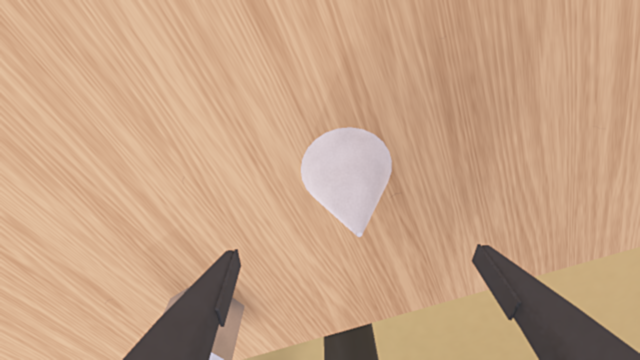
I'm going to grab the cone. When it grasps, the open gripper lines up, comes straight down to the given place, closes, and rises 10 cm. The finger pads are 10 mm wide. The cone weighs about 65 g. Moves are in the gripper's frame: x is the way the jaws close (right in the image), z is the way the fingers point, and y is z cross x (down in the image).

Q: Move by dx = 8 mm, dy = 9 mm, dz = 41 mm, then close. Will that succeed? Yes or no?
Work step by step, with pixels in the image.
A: Open fingertips: (272, 214) and (448, 210)
Their height above the table: 47 mm
Way in: clear.
The fingers overlap it by 20 mm from their tips.
Width at the pads: 19 mm
Once gripped, the pads press on it about 25° from head-on.
Weight: about 65 g
Center of mass: (348, 183), 1 mm horizontally from the middle of where it's gripped
The pads can hold that.
Answer: Yes

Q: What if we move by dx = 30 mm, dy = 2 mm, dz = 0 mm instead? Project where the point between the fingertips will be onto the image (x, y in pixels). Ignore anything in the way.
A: (426, 256)

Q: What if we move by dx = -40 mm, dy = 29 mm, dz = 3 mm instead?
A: (269, 295)

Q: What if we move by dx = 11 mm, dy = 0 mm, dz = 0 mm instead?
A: (384, 254)

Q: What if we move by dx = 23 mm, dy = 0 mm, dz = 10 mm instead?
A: (406, 237)
